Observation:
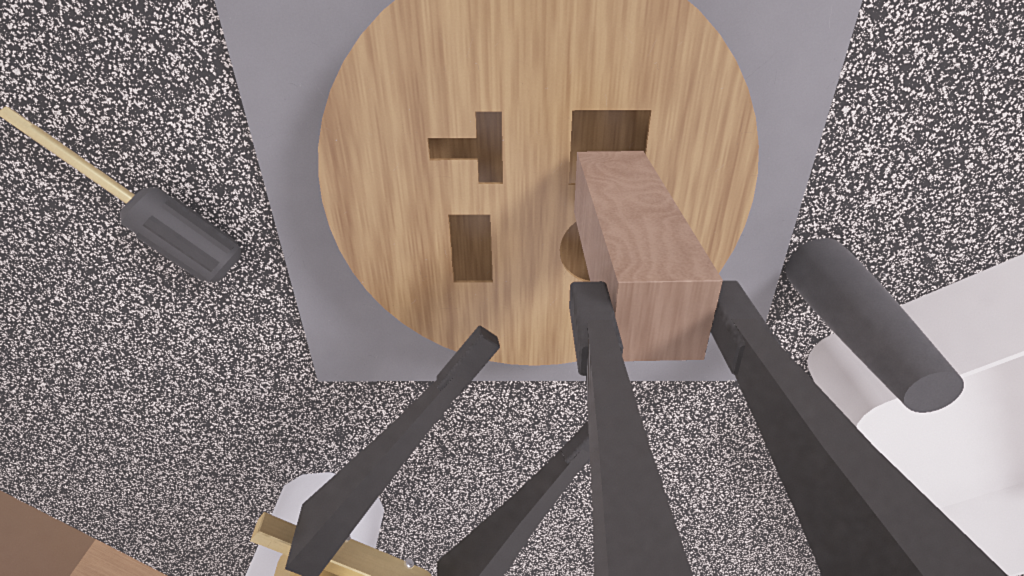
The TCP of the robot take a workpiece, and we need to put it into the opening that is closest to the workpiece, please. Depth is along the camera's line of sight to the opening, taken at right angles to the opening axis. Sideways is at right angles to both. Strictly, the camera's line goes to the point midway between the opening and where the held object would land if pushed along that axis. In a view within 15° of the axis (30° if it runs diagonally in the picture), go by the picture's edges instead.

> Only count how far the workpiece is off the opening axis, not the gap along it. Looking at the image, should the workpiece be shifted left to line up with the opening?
No
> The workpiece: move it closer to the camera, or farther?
Closer
